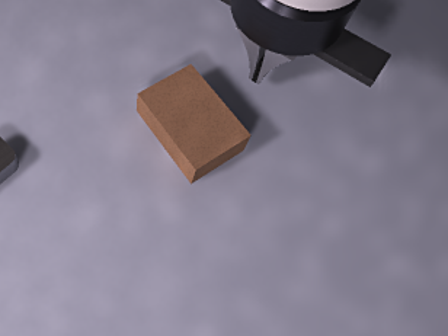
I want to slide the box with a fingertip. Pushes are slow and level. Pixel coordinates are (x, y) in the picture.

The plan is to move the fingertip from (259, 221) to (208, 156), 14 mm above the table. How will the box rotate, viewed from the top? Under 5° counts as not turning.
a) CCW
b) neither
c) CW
b
